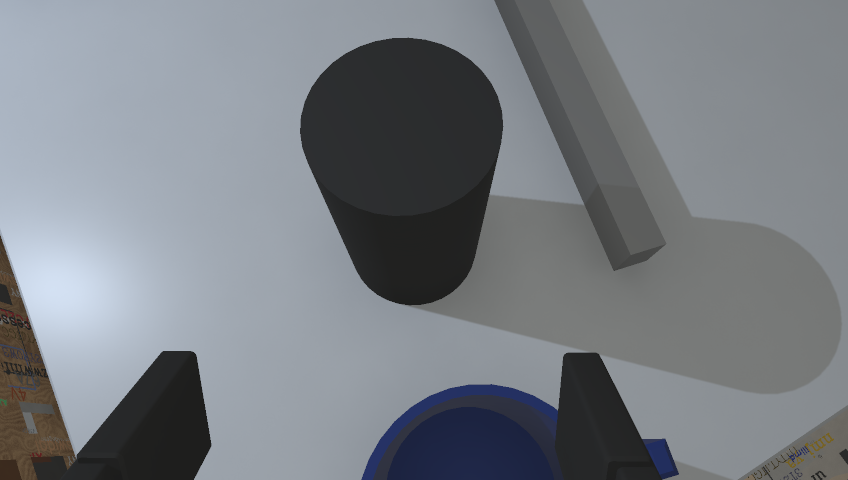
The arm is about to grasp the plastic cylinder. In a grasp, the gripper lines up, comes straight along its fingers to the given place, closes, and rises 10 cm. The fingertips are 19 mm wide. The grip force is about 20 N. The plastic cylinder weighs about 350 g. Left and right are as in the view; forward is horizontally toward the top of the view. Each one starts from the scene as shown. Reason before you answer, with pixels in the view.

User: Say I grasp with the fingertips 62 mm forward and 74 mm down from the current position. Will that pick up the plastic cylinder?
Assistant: Open fingertips: [305, 231] and [500, 231]
Their height above the table: 90 mm
Way in: clear.
The fingers overlap it by 20 mm from their tips.
They meet a corner or a slope.
That's too steep for friction to hold.
Answer: No.

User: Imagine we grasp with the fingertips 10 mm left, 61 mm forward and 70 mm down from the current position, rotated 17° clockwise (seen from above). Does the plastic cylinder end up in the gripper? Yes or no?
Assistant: Open fingertips: [281, 203] and [467, 259]
Their height above the table: 93 mm
Way in: clear.
The fingers overlap it by 16 mm from their tips.
They meet a corner or a slope.
That's too steep for friction to hold.
Answer: No
